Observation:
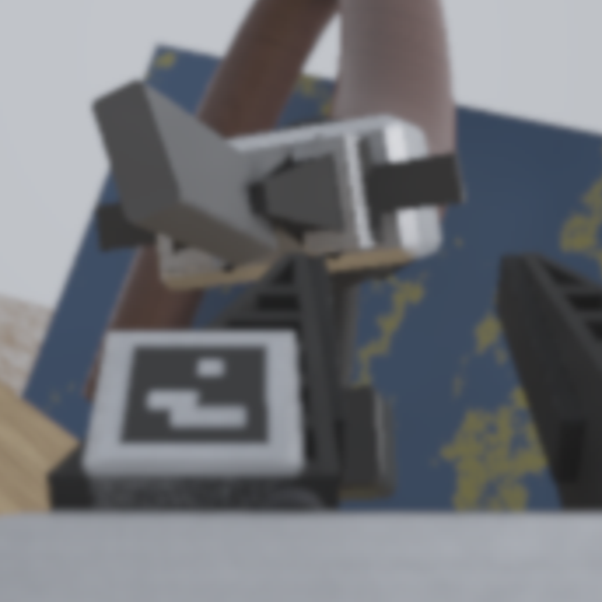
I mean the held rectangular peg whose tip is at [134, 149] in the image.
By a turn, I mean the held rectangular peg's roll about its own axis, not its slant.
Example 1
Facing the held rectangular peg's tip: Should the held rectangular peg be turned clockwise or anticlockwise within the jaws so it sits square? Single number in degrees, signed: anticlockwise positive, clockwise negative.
-17
